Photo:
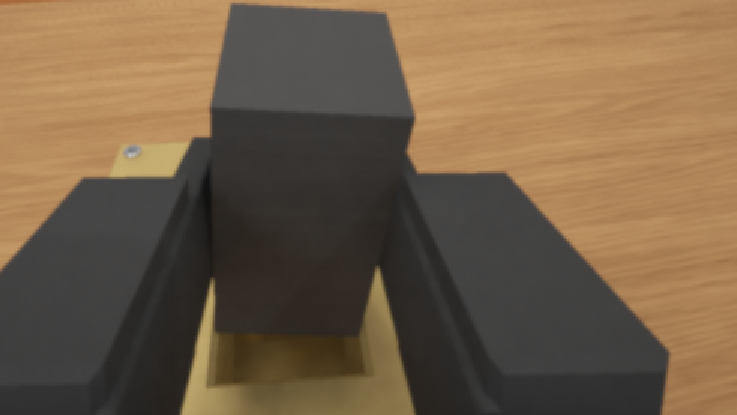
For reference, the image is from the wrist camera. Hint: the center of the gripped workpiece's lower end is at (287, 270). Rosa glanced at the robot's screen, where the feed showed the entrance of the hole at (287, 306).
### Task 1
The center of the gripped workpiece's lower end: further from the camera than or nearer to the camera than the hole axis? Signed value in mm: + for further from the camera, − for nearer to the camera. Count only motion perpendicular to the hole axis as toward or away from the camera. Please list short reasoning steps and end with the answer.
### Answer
Bottom at (287, 270), hole at (287, 306)
Gap along the axis ≈ 8.5 mm
Pushed straight in, it lands at (288, 295)
Its miss has a component of 10.6 px further from the camera
Scale that way ≈ 3.89 px/mm
Offset = 10.6 / 3.89 = 2.7 mm
Answer: +2.7
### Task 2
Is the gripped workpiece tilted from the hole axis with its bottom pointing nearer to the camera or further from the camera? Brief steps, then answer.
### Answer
If it were straight, the gripped workpiece would be seen about 39° from end-on
It's seen about 33° from end-on
Its top leans 39 - 33 = 6° nearer to the camera, so its bottom points further from the camera
Answer: further
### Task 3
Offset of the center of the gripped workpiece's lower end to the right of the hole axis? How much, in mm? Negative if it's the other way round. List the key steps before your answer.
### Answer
Bottom at (287, 270), hole at (287, 306)
Gap along the axis ≈ 8.5 mm
Pushed straight in, it lands at (288, 295)
Its miss has a component of 1.5 px to the right
Scale that way ≈ 4.36 px/mm
Offset = 1.5 / 4.36 = 0.3 mm
Answer: +0.3
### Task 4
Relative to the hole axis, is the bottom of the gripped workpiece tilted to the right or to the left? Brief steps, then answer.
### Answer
Bottom at (287, 270)
50 mm back along its center line: (306, 97)
If it were straight, that would be at (280, 79)
The difference has a component of 24.3 px to the right
At about 5.64 px/mm, that's 24.3 / 5.64 = 4.3 mm
Its top leans asin(4.3 / 50) = 5° that way, so its bottom points to the left
Answer: left
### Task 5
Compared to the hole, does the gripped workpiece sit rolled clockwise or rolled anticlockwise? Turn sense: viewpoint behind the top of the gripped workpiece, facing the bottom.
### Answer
clockwise
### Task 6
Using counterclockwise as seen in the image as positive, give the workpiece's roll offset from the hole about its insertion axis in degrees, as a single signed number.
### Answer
-2
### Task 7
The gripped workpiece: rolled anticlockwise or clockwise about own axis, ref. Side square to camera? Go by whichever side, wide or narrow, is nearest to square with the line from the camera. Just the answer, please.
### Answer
anticlockwise
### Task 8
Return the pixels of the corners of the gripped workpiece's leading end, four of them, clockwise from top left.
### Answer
(229, 213), (347, 218), (358, 337), (214, 334)
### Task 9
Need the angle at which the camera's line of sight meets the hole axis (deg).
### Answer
36
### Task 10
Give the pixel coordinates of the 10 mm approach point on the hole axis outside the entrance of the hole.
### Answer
(286, 275)
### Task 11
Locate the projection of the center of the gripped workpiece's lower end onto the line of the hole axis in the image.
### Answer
(286, 280)
